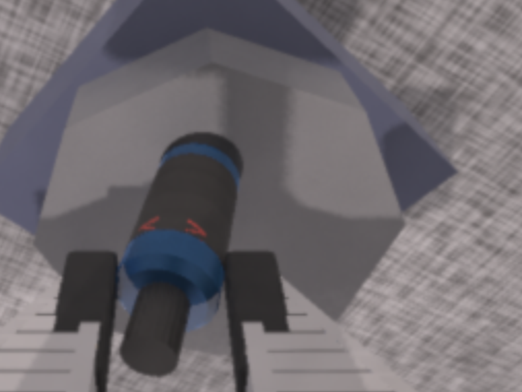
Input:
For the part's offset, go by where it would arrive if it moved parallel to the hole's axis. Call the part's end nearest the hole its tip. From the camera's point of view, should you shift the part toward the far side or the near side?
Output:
The far side
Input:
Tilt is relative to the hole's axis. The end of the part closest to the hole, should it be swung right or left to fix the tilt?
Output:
It should be swung left.
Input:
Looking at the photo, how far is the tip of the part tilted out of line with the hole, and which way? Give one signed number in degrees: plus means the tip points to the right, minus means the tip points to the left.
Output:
11°
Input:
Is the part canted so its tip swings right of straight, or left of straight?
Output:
Right
